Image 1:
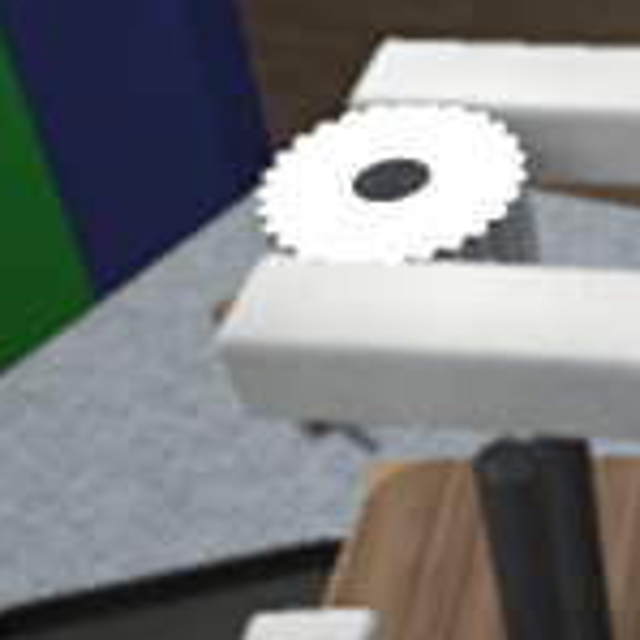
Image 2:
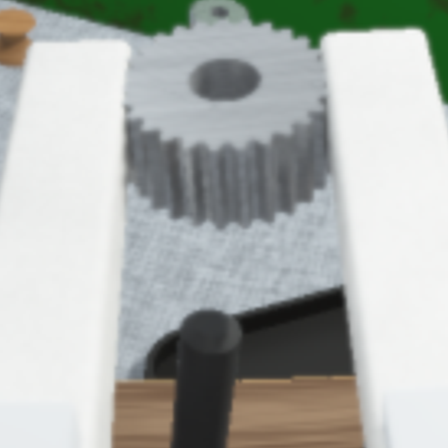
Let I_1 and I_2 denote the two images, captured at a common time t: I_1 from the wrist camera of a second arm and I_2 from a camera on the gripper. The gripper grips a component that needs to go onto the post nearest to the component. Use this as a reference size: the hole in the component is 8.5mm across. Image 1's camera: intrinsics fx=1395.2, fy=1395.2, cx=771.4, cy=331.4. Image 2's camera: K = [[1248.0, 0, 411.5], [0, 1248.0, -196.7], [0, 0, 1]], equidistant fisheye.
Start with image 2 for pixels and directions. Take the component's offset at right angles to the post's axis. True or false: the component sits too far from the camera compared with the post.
True

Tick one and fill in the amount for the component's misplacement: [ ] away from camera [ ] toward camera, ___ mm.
Away from camera, 6.6 mm

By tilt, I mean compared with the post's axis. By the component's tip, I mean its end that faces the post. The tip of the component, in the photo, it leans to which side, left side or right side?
right
